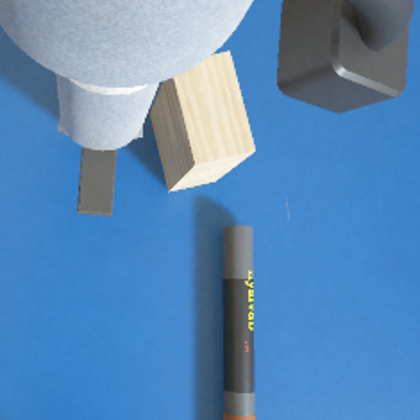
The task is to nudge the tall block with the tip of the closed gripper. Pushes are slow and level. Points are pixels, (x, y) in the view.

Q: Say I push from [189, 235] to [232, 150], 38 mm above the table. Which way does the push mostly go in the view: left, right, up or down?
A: up

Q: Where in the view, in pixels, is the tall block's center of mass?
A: [195, 129]

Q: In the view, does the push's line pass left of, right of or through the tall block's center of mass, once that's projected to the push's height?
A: Right of it

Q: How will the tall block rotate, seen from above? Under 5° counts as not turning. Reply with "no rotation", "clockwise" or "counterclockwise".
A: counterclockwise
